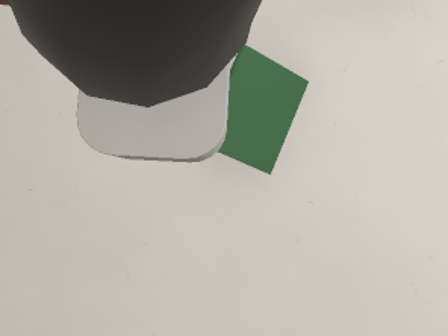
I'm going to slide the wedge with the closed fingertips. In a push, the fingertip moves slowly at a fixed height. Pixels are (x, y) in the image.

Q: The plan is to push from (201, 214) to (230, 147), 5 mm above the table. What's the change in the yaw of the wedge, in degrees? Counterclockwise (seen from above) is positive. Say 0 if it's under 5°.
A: 0
